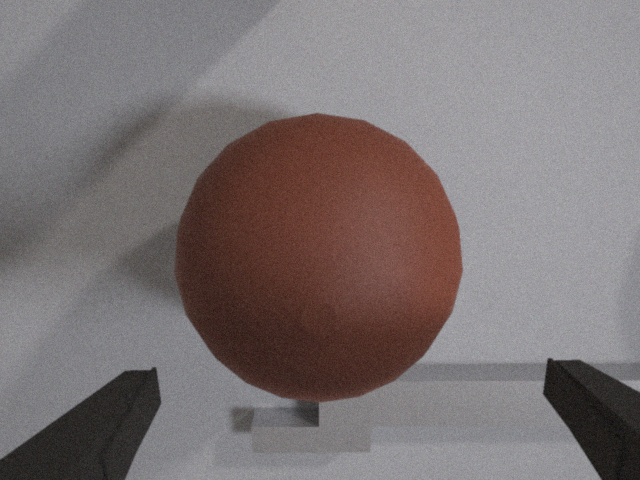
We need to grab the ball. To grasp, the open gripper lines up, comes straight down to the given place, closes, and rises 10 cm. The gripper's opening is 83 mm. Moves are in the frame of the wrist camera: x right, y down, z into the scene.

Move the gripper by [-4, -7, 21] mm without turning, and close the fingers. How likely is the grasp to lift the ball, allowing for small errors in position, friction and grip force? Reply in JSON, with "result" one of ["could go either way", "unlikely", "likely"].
{"result": "could go either way"}

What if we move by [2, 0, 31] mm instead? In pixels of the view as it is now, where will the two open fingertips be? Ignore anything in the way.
[203, 351] and [498, 344]
